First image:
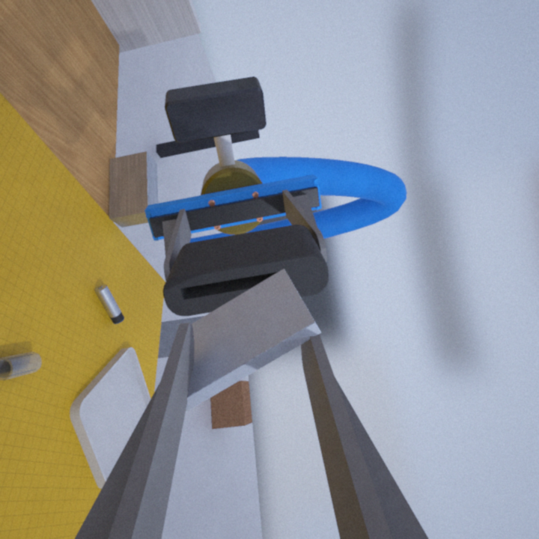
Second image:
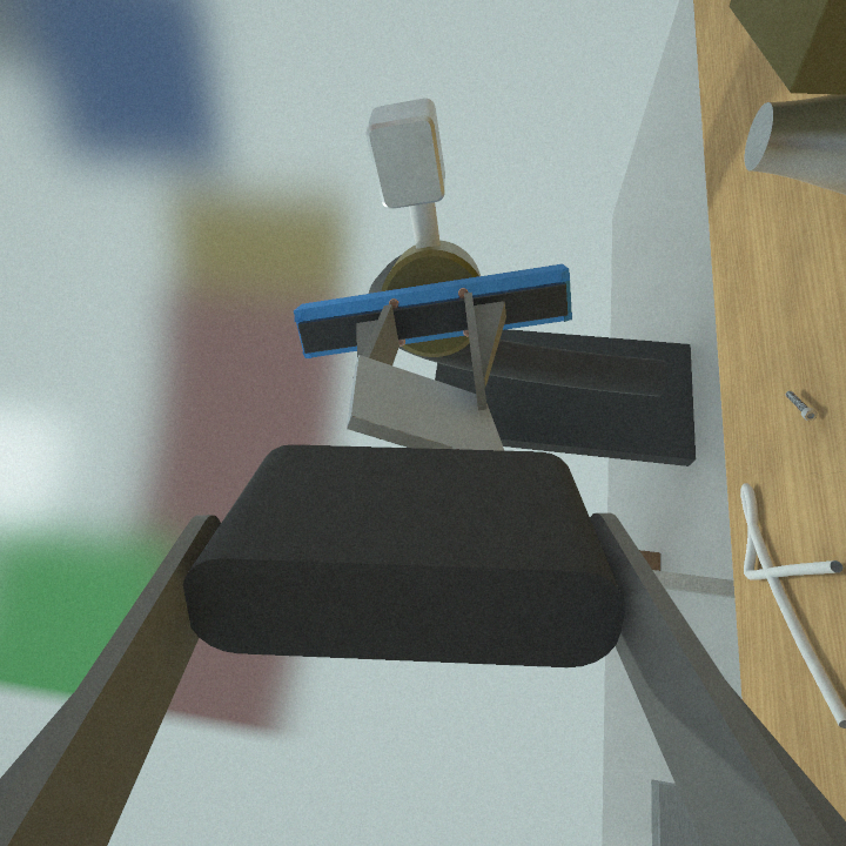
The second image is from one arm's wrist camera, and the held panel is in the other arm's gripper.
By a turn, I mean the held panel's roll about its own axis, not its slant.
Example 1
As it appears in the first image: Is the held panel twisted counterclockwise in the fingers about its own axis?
yes

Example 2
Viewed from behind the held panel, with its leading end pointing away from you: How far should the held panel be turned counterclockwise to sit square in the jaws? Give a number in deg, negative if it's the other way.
-30

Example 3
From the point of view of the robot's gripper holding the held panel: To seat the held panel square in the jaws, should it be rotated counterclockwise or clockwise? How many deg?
clockwise, 30 degrees

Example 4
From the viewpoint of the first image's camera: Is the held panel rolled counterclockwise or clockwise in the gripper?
counterclockwise
